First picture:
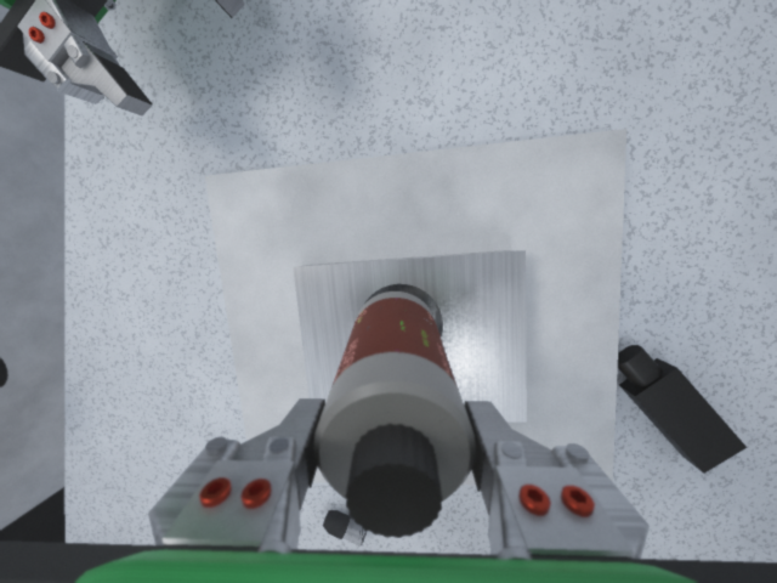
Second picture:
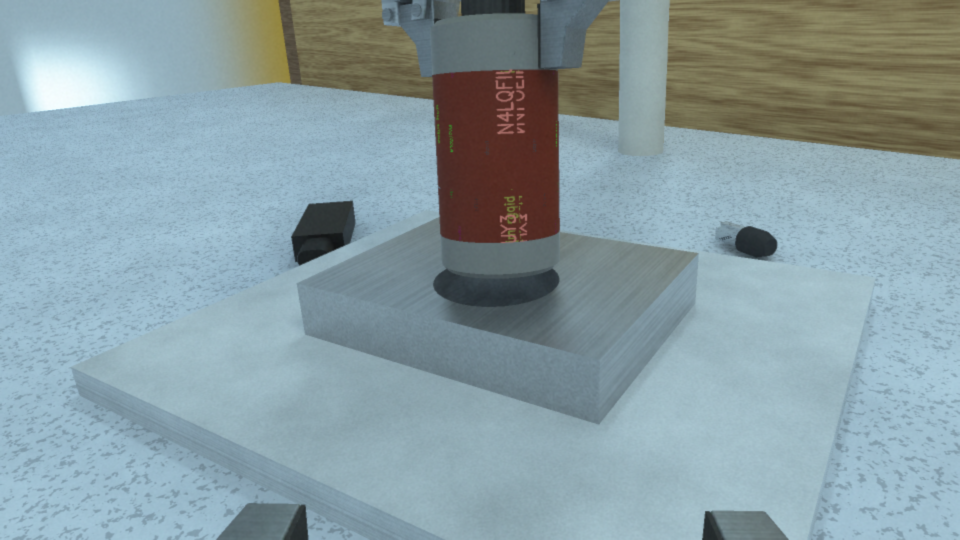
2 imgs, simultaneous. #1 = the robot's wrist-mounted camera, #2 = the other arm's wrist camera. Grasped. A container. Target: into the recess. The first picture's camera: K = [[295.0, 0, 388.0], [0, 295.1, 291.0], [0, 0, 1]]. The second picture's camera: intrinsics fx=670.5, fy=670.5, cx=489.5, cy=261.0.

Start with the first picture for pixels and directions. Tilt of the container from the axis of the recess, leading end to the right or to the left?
Left
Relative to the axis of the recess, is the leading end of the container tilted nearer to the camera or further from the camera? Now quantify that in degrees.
6° nearer
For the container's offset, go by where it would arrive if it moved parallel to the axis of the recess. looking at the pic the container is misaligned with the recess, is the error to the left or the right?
to the left
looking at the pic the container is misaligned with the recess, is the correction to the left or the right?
to the right
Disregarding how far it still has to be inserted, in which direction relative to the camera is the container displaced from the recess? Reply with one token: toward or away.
away
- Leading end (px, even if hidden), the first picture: [395, 328]
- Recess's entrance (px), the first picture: [400, 325]
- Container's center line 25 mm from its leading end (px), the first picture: [394, 350]
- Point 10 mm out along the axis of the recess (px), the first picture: [399, 330]
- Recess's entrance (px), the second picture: [496, 279]
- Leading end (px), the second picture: [501, 265]
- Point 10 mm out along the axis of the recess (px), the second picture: [494, 254]
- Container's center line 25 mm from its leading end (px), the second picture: [498, 197]
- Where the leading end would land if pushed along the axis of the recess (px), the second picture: [501, 281]
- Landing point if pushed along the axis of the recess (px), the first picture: [396, 325]
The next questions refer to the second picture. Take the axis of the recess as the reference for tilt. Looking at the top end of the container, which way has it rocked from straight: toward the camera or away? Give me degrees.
Away from the camera, 8°
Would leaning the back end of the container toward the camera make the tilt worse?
No
